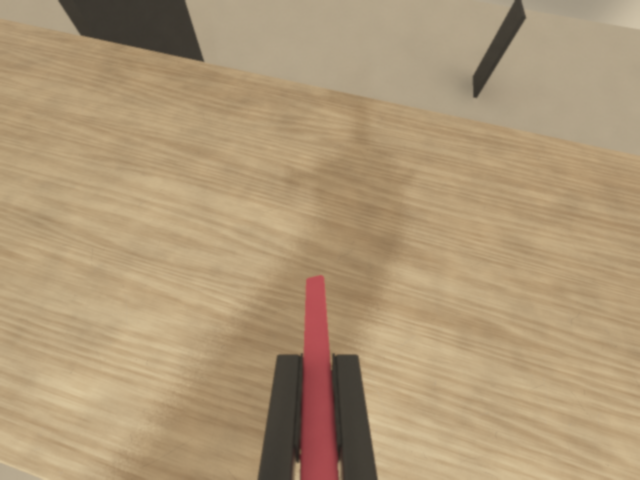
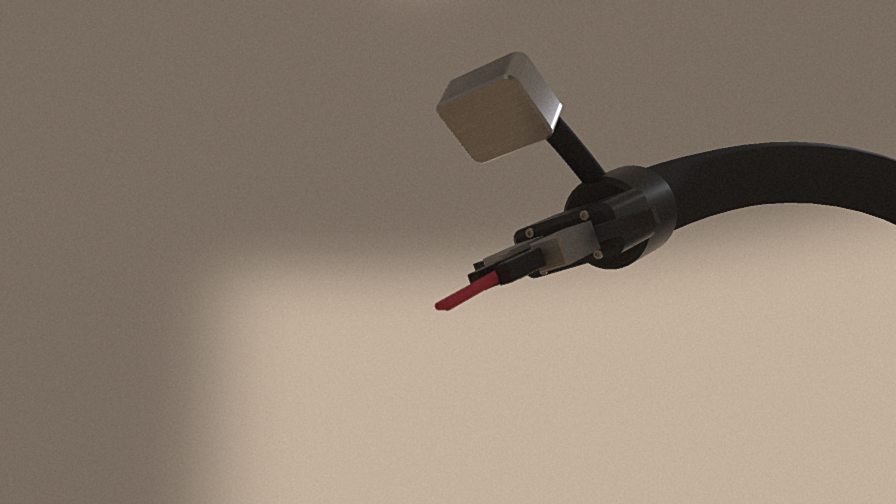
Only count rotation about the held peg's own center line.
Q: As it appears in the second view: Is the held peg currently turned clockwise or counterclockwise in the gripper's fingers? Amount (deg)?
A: 15° clockwise
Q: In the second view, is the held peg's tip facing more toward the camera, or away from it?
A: toward
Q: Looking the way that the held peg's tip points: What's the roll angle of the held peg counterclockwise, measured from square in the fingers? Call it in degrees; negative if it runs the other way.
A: 15
